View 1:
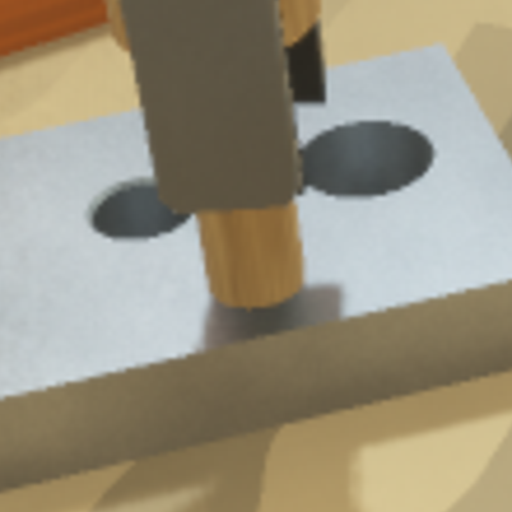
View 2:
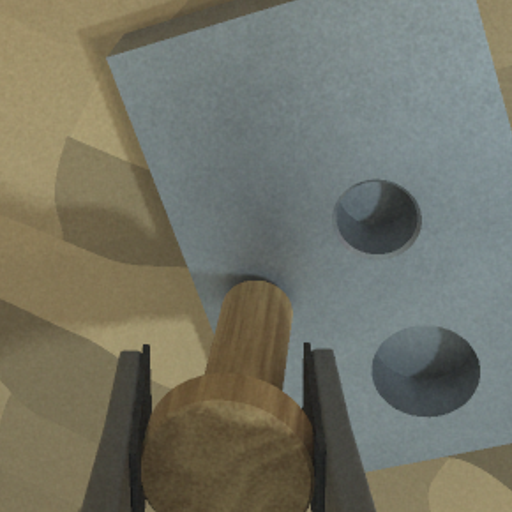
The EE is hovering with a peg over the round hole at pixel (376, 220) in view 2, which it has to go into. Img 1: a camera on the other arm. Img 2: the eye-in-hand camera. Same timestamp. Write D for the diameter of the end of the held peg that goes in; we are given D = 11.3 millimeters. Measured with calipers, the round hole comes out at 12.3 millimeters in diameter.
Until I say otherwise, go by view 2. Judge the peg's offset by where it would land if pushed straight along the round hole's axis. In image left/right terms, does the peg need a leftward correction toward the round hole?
No
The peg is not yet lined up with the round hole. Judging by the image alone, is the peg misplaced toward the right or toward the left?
Toward the left
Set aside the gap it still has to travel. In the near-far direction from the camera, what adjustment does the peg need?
Move it nearer the camera.
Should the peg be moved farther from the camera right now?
No
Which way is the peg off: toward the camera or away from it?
Away from the camera, 17.3 mm.
